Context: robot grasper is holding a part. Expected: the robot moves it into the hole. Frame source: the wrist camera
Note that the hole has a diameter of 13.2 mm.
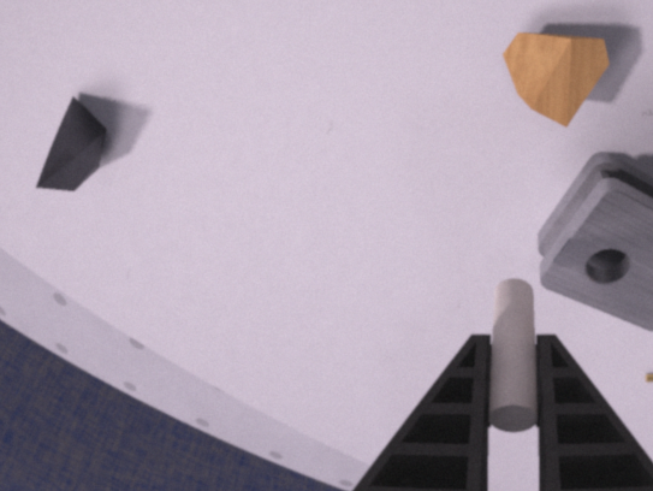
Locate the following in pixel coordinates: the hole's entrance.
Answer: [608, 267]
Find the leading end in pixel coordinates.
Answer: [514, 293]
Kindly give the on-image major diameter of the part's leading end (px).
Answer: 39 px
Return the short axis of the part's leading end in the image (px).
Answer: 29 px
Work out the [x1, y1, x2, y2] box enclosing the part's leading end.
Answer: [494, 278, 533, 307]
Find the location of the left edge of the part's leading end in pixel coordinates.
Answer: [494, 295]
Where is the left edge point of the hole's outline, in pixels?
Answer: [586, 269]
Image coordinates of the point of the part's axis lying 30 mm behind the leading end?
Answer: [513, 384]
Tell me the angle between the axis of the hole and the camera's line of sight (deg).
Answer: 41°
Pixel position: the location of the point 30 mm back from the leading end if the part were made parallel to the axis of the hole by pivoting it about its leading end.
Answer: [513, 386]
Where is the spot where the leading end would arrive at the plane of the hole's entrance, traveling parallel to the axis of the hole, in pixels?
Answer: [514, 252]
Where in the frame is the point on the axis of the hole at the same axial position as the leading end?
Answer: [616, 308]
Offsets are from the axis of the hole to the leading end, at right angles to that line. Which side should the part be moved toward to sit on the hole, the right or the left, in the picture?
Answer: right
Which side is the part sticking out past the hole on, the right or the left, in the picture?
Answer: left
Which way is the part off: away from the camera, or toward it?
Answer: toward
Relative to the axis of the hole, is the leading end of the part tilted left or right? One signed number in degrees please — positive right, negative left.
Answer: 0
